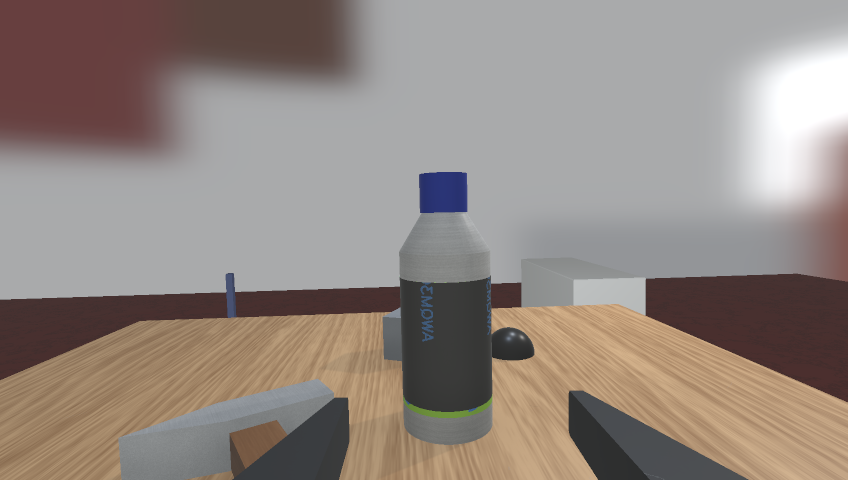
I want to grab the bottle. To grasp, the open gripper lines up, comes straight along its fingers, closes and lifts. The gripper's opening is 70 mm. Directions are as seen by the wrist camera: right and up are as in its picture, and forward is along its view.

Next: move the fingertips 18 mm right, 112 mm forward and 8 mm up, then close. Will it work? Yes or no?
No

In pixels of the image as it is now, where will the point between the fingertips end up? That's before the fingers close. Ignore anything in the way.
(474, 322)

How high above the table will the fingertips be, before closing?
63 mm

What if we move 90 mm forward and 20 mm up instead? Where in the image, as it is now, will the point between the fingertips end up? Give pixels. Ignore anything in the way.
(445, 308)

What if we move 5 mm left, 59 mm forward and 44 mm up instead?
(438, 265)

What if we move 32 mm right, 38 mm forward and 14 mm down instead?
(529, 410)

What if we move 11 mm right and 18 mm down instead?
(493, 471)
